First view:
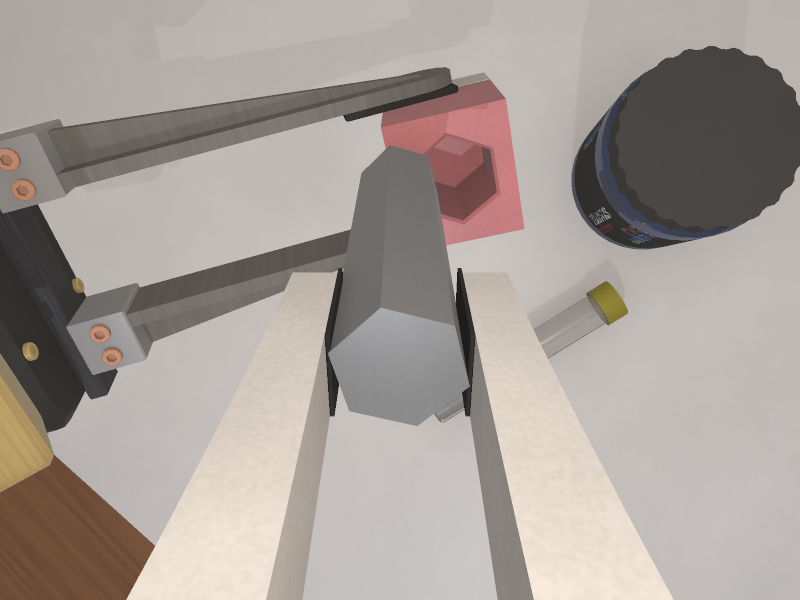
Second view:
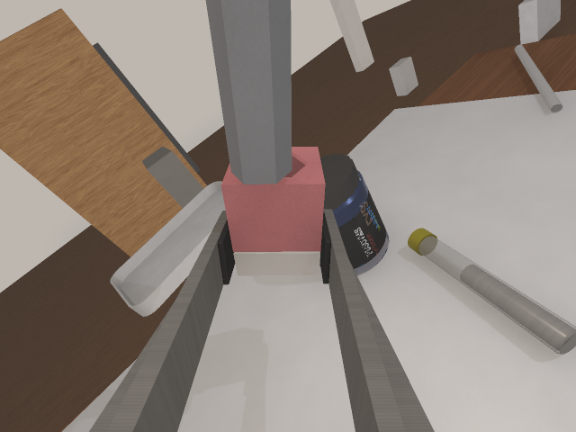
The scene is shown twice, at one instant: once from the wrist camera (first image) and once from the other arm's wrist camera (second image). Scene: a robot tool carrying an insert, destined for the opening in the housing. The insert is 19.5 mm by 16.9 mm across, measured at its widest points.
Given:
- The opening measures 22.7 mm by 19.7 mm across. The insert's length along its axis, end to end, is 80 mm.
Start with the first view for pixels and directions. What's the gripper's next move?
Shift the insert 13.9 mm right and 2.6 mm away from the camera. Then slide it straight in.
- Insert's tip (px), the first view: (399, 183)
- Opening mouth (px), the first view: (455, 180)
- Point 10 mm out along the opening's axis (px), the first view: (458, 192)
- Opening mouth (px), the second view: (275, 163)
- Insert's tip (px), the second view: (261, 171)
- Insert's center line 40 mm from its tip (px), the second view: (249, 19)
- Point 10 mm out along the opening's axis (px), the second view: (273, 137)
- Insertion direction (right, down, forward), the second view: [0.02, 0.81, 0.59]
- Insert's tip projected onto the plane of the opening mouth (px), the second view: (262, 182)
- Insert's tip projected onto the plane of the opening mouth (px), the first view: (399, 178)
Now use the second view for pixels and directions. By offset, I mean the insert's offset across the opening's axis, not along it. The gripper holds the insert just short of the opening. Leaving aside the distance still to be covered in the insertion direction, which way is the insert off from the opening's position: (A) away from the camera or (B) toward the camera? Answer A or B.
B
